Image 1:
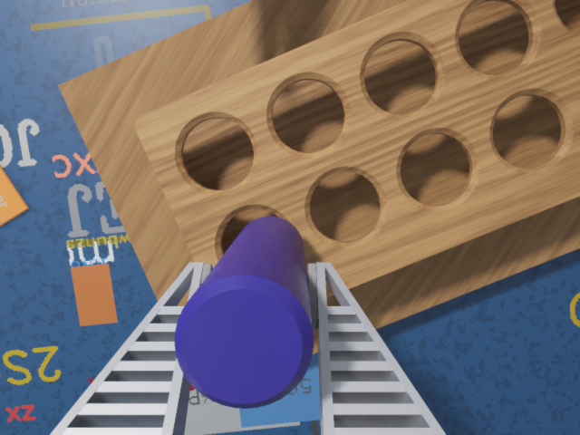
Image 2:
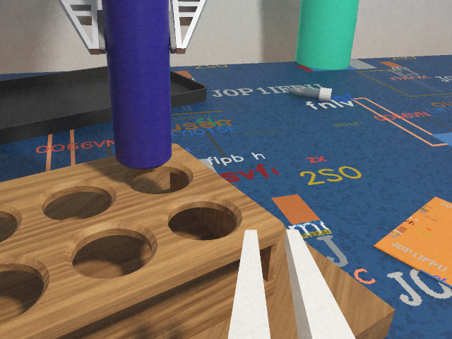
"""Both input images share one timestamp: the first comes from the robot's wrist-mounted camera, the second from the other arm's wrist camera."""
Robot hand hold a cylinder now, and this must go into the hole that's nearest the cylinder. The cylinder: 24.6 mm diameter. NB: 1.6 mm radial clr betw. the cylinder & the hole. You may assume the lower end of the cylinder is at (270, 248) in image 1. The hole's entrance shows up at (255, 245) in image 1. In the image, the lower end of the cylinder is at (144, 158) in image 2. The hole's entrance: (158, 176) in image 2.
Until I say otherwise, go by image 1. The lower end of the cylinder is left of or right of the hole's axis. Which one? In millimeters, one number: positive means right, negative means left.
6.3

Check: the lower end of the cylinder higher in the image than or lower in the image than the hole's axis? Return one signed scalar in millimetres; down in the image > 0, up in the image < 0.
-0.4
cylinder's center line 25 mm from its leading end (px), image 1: (266, 263)
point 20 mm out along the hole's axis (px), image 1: (250, 255)
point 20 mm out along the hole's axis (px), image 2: (157, 136)
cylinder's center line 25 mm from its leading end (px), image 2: (141, 105)
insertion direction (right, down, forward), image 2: [-0.04, 0.88, 0.47]
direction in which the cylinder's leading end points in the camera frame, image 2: [-0.04, 0.88, 0.47]
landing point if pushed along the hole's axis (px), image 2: (145, 177)
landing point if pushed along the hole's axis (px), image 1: (271, 244)
